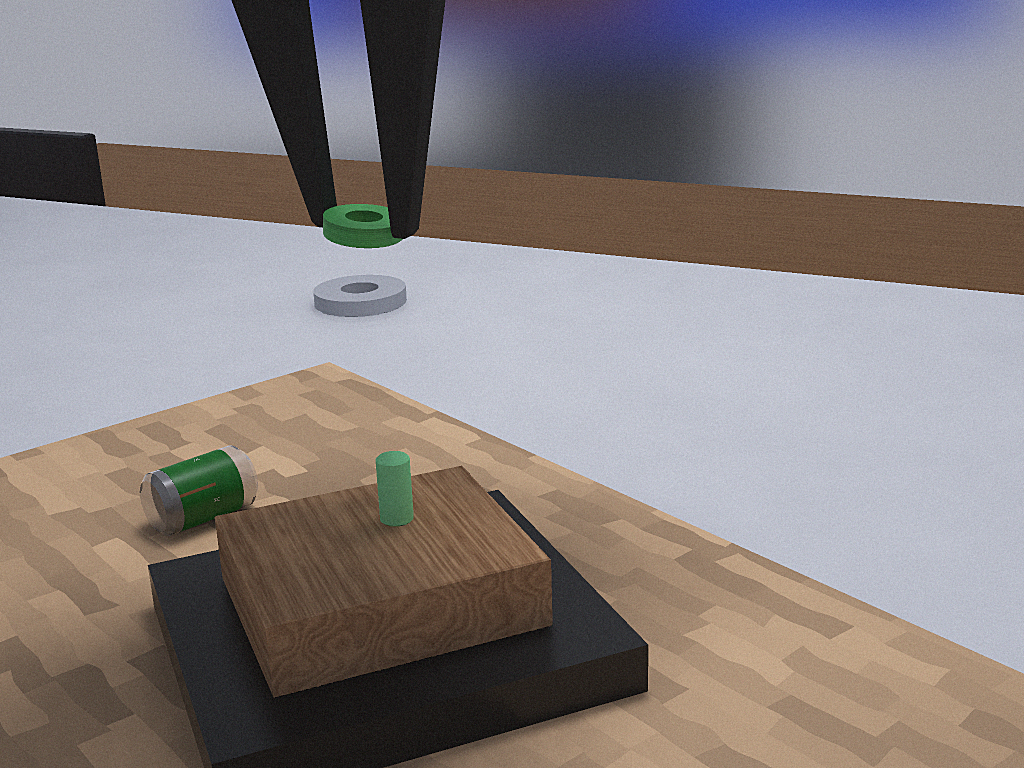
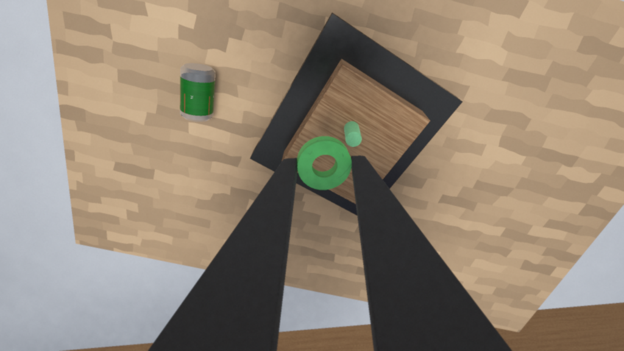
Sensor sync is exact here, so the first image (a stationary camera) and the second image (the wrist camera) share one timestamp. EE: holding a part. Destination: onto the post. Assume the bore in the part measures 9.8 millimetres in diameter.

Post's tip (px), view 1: (392,456)
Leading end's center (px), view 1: (363,235)
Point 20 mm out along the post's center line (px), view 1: (387,384)
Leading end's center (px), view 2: (323,160)
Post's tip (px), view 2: (353,139)
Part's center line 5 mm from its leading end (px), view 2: (324,166)
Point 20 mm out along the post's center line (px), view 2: (356,155)
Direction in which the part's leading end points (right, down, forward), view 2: [-0.09, -0.47, 0.88]
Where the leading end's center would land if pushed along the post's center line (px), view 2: (323,116)
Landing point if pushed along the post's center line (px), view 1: (378,426)

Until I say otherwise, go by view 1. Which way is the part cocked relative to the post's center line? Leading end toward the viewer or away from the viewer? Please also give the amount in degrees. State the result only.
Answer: 4° away

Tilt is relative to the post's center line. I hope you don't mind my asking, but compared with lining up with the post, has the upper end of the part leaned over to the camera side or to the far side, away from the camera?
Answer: Camera side

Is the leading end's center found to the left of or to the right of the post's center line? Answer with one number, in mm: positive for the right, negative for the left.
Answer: -3.1

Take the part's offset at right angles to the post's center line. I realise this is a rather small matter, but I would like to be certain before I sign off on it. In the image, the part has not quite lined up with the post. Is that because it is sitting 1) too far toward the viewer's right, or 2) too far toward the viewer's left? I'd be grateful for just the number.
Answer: 2

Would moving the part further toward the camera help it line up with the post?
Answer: Yes

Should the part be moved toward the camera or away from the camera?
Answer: toward the camera

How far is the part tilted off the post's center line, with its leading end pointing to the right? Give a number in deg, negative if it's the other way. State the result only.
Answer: -6

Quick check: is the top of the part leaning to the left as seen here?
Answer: No.

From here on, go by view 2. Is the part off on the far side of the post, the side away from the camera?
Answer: No

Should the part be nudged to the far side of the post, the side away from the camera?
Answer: Yes
